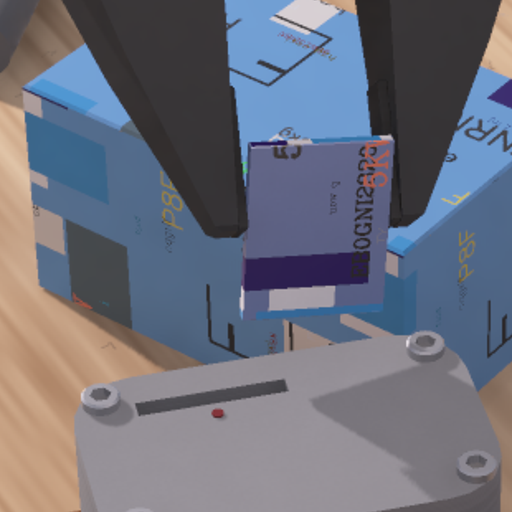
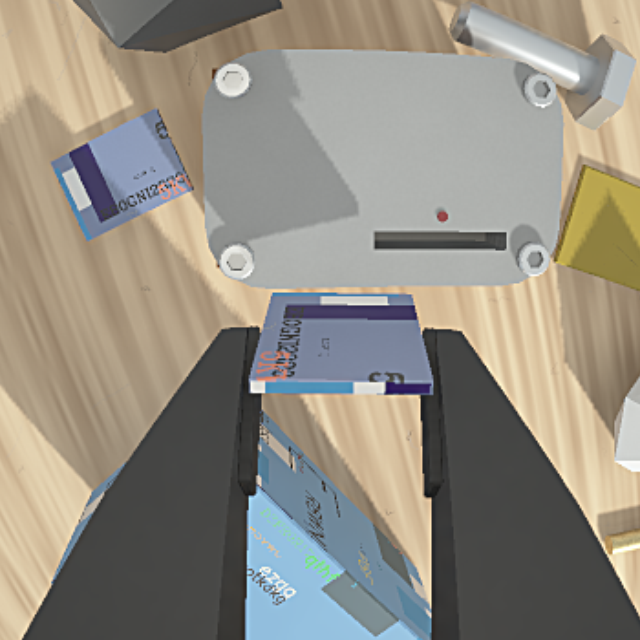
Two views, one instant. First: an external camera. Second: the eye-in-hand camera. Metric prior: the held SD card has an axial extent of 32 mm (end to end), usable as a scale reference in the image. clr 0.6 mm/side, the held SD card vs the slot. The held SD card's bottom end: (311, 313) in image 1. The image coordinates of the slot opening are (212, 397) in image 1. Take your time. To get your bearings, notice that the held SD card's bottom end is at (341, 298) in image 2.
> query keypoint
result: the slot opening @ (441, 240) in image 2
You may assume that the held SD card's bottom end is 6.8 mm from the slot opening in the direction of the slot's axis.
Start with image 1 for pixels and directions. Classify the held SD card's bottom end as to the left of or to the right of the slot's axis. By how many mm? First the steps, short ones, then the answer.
Leading end at (311, 313), slot at (212, 397)
Gap along the axis ≈ 6.8 mm
Pushed straight in, it lands at (312, 345)
Its miss has a component of 101.8 px right
Scale that way ≈ 6.02 px/mm
Offset = 101.8 / 6.02 = 16.9 mm
=> Right, 16.9 mm

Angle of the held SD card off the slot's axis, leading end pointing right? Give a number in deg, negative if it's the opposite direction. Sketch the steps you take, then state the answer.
Leading end at (311, 313)
30 mm back along its center line: (320, 151)
If it were straight, that would be at (308, 168)
The difference has a component of 13.6 px right
At about 6.17 px/mm, that's 13.6 / 6.17 = 2.2 mm
Its back end leans asin(2.2 / 30) = 4° that way, so its leading end points left
=> -4

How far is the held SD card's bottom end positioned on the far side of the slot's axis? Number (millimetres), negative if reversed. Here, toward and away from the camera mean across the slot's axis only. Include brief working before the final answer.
Image 1: leading end at (311, 313), slot at (212, 397)
Image 2: leading end at (341, 298), slot at (441, 240)
Let g be the gap along the axis, d the offset away from image 1's camera, and s the offset to the right in image 1
s ≈ 16.9 mm
In image 1 it looks 13.2 mm out along the axis: 0.77 g + 0.64 d - 0.01 s = 13.2
In image 2 it looks 16.8 mm across the axis (down is positive): 0.96 d + 0.26 s = 16.8
Solving: g = 6.6 mm, d = 12.9 mm
=> +12.9

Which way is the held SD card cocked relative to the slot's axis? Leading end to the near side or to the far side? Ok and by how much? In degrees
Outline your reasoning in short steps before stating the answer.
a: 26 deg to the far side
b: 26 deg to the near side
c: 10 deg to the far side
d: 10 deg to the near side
If it were straight, the held SD card would be seen about 52° from end-on
It's seen about 62° from end-on
Its back end leans 62 - 52 = 10° to the far side, so its leading end points to the near side
=> d
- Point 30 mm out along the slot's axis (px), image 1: (205, 252)
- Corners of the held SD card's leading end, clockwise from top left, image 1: (239, 315), (379, 306), (382, 312), (242, 321)
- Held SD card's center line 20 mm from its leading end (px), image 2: (341, 348)
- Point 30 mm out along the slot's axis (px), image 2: (493, 268)
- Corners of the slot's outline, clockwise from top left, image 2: (373, 231), (506, 232), (506, 250), (373, 249)
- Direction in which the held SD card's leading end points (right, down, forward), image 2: [0.01, -0.47, 0.88]
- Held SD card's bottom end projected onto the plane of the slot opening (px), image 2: (337, 290)

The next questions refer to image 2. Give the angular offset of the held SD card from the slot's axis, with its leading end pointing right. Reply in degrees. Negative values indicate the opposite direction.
+6

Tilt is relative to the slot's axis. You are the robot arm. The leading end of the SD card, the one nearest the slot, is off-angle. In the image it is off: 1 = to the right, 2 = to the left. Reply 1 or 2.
1

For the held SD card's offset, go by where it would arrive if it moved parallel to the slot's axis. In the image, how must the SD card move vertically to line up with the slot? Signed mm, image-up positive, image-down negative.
+9.1 mm

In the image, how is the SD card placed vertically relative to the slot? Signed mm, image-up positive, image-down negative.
-9.1 mm
